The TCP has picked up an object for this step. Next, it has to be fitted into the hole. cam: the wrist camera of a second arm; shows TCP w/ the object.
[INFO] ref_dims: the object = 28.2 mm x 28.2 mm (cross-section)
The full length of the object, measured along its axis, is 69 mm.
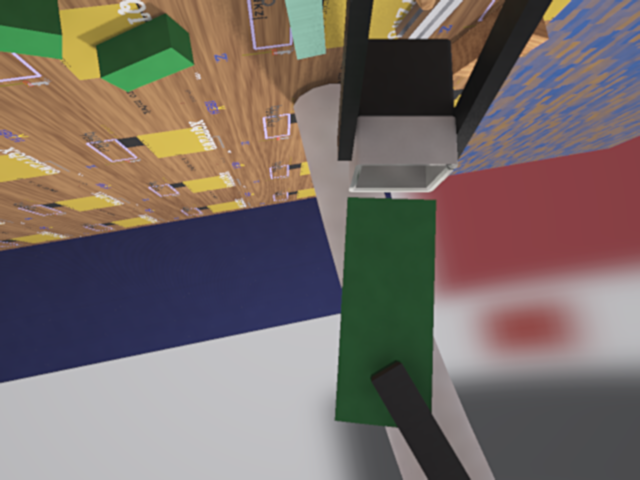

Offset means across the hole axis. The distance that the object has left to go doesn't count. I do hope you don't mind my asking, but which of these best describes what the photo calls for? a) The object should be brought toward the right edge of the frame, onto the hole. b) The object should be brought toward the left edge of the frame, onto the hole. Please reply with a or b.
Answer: a

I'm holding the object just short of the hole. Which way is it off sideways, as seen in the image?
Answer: Left.

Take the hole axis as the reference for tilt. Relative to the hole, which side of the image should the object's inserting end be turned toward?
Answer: Left

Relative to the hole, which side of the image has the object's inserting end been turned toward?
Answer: Right

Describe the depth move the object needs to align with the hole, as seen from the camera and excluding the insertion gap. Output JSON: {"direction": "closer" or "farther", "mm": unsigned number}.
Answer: {"direction": "farther", "mm": 2.4}

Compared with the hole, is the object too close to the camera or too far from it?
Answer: Too close
